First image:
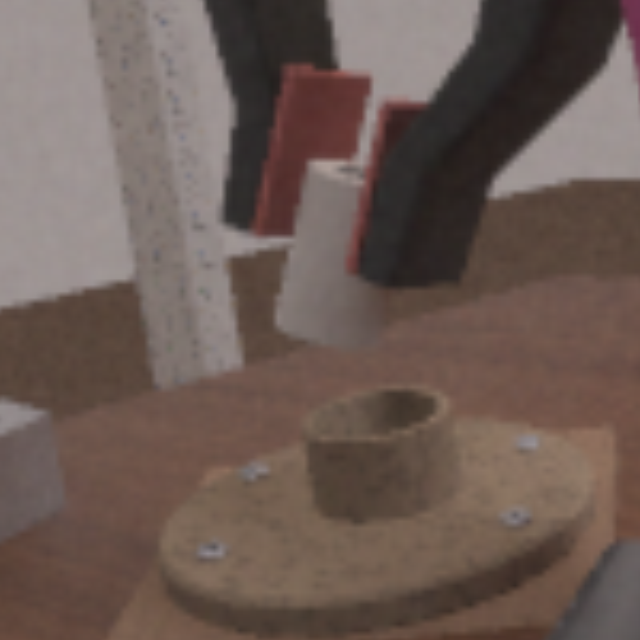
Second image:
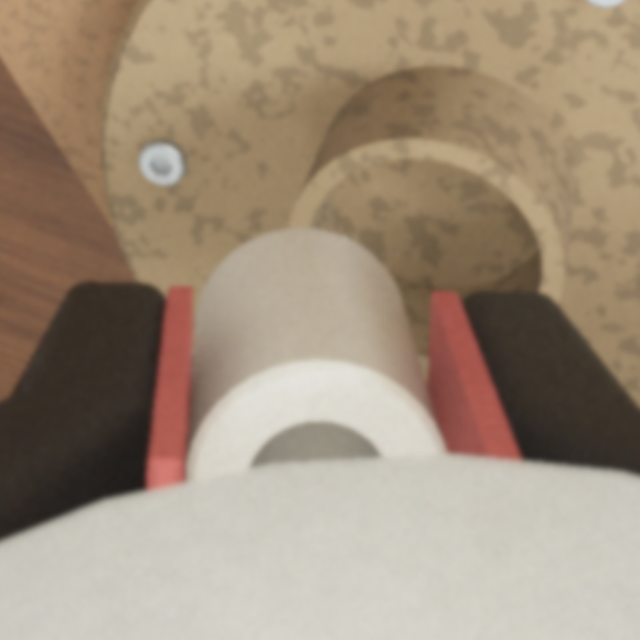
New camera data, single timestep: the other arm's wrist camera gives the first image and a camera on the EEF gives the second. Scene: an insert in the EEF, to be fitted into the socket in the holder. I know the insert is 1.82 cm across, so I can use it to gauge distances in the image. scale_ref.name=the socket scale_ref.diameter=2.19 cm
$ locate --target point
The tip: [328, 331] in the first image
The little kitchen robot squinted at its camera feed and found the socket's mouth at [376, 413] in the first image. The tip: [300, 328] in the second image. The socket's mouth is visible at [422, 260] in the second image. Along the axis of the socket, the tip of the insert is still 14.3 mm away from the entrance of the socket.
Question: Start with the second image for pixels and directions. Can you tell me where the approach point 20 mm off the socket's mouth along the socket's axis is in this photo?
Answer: [386, 394]
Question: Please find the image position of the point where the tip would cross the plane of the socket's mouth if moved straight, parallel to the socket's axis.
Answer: [333, 239]
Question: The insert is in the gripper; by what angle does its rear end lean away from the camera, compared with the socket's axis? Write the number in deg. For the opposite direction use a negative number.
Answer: -17.9
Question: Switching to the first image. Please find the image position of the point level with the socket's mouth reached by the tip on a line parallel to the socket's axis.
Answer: [341, 407]
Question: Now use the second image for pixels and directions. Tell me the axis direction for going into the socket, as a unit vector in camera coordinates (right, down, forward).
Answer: [0.26, -0.45, 0.86]
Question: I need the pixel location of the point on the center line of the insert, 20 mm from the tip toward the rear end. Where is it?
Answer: [311, 431]
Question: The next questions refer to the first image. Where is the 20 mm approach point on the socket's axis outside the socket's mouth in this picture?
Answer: [357, 305]
